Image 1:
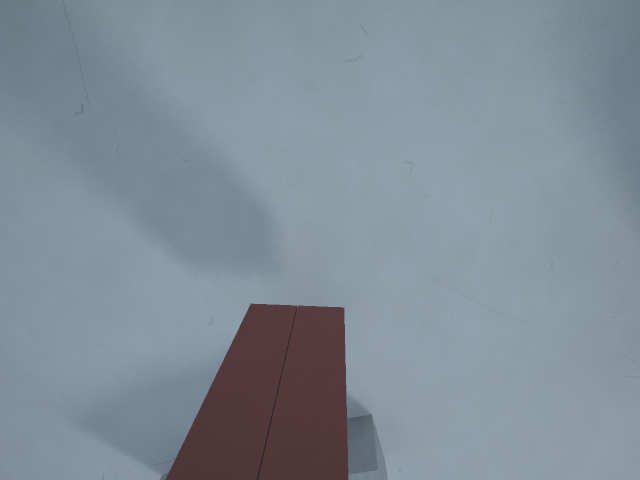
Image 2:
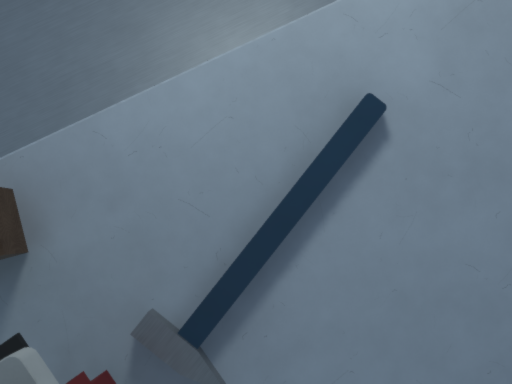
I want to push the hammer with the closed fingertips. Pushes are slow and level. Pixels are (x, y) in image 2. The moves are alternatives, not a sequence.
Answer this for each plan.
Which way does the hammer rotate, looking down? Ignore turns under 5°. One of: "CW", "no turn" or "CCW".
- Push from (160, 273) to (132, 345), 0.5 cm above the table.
CCW
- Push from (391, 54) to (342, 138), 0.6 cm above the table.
no turn
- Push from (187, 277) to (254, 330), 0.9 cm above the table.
CW
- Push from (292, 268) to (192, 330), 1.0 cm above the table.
CCW
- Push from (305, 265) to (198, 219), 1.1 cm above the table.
CCW
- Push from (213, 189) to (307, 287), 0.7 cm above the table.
CW
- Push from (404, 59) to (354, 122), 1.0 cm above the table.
no turn
